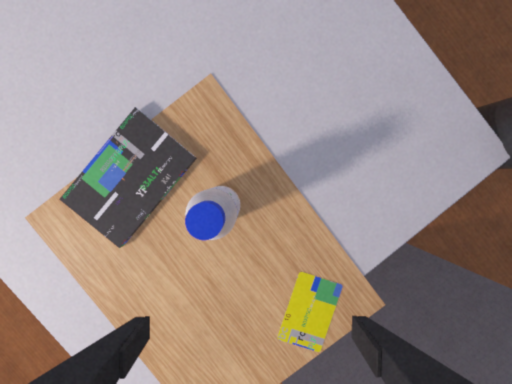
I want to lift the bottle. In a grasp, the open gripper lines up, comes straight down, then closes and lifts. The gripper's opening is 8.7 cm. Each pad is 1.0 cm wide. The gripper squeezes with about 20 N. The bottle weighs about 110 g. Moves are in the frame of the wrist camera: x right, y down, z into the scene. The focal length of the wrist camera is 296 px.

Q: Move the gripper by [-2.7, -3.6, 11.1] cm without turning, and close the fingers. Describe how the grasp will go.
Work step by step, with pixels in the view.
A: Open fingertips: [165, 219] and [273, 219]
Their height above the table: 10.2 cm
Way in: clear.
The fingers overlap it by 2.3 cm from their tips.
Width at the pads: 3.1 cm
Once gripped, the pads press on it about 15° from head-on.
Weight: about 110 g
Center of mass: [215, 210], 0.2 cm horizontally from the middle of where it's gripped
The pads can hold that.
Answer: It's held firmly, and lifts cleanly.

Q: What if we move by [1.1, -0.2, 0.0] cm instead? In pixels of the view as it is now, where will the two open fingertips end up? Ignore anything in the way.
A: [176, 321] and [377, 320]
